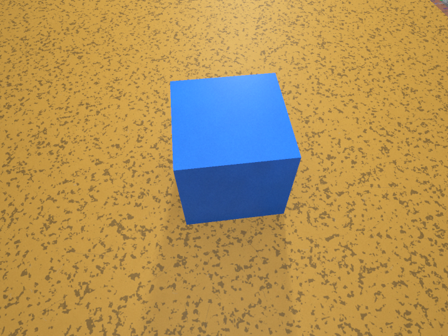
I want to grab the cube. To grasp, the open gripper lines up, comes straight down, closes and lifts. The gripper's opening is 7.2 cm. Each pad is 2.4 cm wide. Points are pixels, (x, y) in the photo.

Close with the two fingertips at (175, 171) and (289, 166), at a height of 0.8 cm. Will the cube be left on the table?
No.
